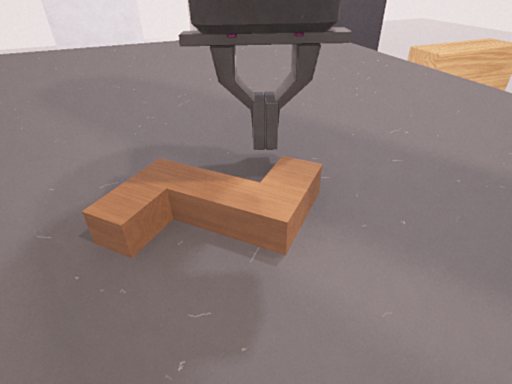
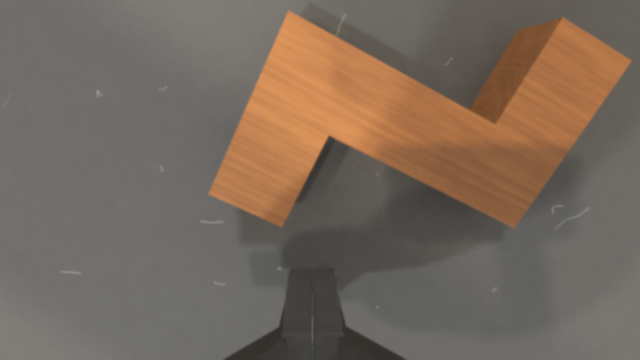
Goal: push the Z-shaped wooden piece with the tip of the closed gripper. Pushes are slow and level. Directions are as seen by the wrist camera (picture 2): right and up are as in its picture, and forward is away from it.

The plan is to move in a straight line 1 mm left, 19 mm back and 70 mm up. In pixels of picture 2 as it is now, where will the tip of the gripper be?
(307, 63)

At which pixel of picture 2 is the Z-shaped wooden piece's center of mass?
(402, 126)

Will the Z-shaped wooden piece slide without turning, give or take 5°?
No.
